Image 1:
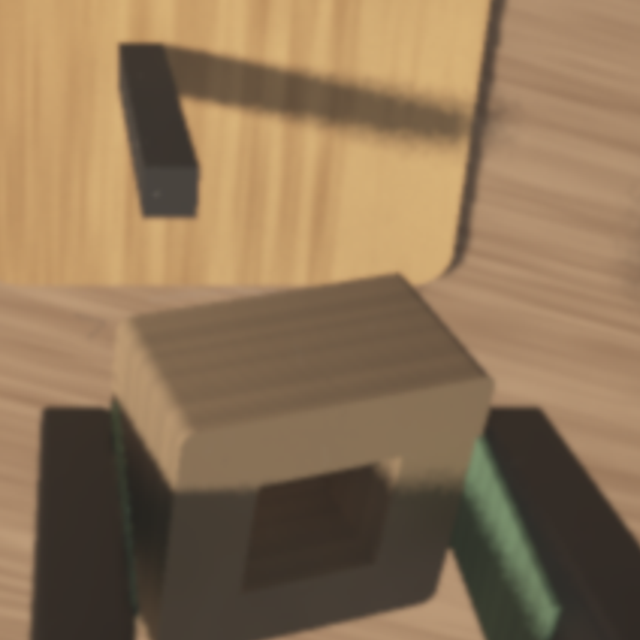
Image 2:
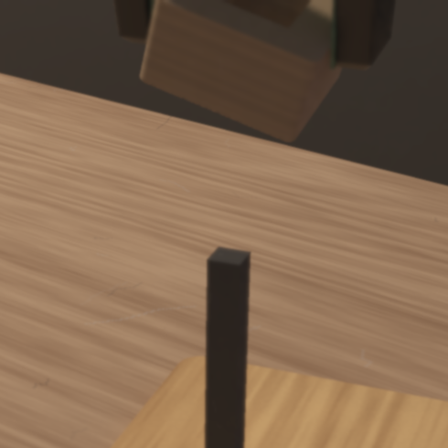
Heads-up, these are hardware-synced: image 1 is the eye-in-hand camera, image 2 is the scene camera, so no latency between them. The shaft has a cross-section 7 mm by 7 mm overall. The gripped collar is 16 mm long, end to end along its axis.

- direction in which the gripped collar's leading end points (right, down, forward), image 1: [-0.28, -0.54, 0.80]
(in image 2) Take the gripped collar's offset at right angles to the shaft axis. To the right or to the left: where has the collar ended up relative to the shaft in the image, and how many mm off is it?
To the right, 1.9 mm
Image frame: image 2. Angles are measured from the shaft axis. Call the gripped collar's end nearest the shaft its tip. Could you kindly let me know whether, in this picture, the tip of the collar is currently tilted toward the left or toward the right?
The tip is tilted toward the left.
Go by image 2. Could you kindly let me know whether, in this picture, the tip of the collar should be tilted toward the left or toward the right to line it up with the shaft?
The tip should be tilted toward the right.
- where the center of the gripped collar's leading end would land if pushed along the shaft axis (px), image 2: [237, 270]
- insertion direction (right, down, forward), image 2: [-0.03, 0.88, 0.47]
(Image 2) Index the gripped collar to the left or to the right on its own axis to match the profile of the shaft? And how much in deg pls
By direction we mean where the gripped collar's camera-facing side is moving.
0 degrees
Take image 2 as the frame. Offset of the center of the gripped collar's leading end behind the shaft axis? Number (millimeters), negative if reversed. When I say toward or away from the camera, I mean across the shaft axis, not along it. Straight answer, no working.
-7.1
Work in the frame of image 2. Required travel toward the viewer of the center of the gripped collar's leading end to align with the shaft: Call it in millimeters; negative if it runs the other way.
-7.1
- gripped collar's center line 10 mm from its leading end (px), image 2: [256, 28]
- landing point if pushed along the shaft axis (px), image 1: [200, 237]
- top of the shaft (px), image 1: [171, 193]
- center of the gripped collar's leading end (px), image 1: [247, 409]
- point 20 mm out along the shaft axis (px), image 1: [189, 268]
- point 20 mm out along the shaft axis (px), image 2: [231, 161]
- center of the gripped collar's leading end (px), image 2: [243, 77]
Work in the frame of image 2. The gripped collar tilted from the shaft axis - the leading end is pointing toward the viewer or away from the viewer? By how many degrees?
14 degrees away
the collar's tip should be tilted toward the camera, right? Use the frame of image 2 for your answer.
yes
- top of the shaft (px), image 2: [228, 255]
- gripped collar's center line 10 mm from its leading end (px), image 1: [290, 479]
